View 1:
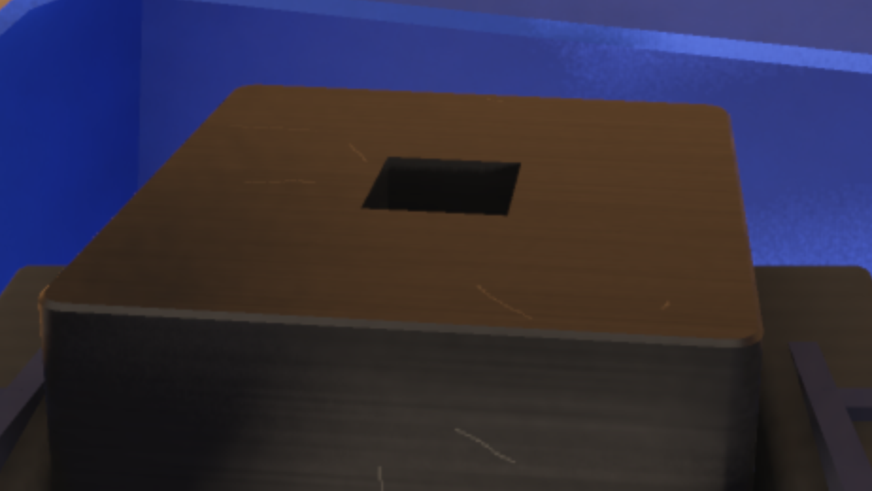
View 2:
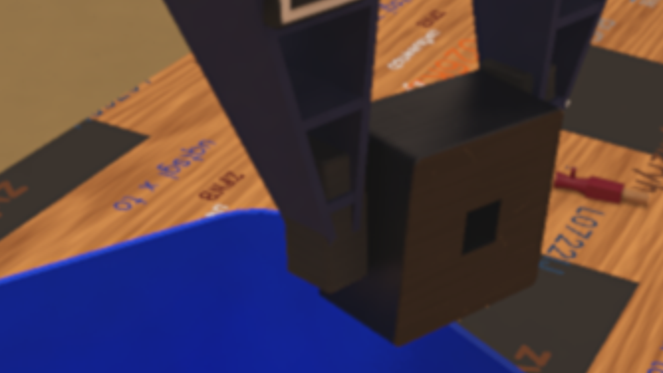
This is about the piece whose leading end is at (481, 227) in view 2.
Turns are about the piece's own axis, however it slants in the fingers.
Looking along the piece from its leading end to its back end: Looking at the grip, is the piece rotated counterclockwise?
No
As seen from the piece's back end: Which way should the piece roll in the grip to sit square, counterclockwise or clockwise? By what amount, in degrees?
4° clockwise
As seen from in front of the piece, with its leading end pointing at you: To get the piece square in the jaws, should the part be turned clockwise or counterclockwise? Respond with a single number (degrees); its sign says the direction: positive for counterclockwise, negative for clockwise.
4
